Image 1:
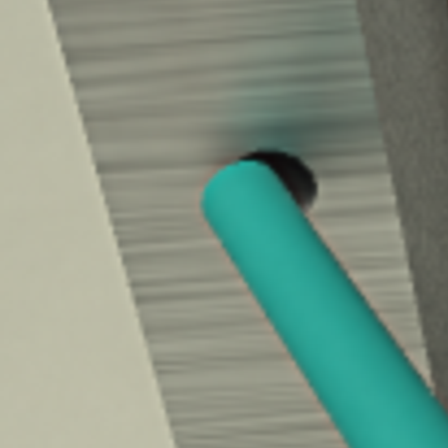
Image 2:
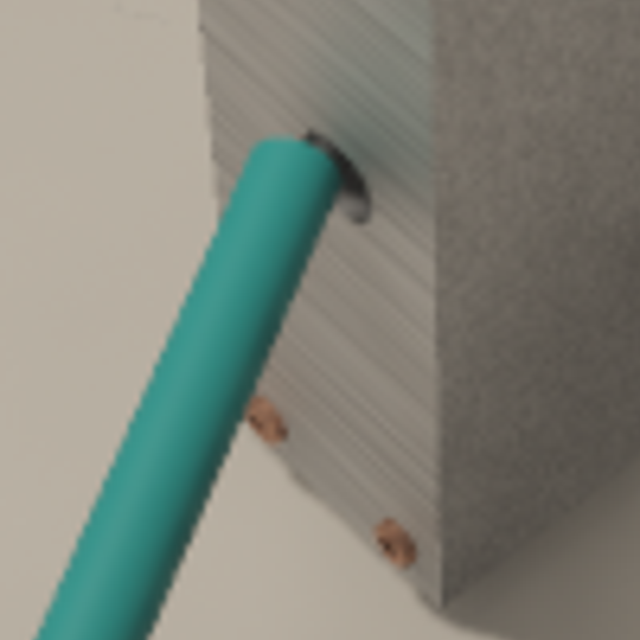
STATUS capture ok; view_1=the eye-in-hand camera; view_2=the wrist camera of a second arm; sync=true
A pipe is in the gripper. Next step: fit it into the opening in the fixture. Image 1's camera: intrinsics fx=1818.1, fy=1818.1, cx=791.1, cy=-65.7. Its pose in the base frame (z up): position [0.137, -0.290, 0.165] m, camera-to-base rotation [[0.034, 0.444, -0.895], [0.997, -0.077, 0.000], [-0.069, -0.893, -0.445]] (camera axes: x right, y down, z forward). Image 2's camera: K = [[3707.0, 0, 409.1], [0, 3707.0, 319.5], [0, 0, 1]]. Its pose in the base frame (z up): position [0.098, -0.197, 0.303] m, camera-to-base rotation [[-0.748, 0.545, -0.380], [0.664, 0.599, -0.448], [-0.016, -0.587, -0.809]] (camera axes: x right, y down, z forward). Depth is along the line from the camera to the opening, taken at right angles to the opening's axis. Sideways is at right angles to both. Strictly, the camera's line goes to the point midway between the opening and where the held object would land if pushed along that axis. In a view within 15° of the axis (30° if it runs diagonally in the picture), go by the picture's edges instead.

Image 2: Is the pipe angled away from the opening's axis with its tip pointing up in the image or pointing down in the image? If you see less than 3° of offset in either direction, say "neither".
Up
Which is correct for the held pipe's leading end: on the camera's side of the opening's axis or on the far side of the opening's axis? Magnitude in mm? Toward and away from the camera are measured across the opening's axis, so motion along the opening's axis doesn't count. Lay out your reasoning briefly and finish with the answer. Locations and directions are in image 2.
Image 2: tip at [295, 169], opening at [337, 178]
Image 1: tip at [241, 197], opening at [273, 186]
Let g be the gap along the axis, d the offset away from image 2's camera, and s the offset downward in image 2
s ≈ -2.5 mm
In image 2 it looks 2.4 mm out along the axis: 0.92 g + 0.39 d = 2.4
In image 1 it looks 2.0 mm out along the axis: 0.59 g + 0.8 d + 0.05 s = 2.0
Solving: g = 2.2 mm, d = 1.1 mm
So: 1.1 mm to the far side
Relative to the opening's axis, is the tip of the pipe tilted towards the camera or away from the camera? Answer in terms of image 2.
Away
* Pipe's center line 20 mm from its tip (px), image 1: [306, 293]
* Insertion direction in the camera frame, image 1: [-0.03, -0.44, 0.90]
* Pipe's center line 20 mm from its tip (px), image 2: [214, 357]
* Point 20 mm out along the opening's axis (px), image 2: [149, 310]
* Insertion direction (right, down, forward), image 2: [0.75, -0.54, 0.38]
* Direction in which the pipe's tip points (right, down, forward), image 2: [0.31, -0.77, 0.56]
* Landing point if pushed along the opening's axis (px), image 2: [315, 155]
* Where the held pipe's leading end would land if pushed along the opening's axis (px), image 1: [246, 184]
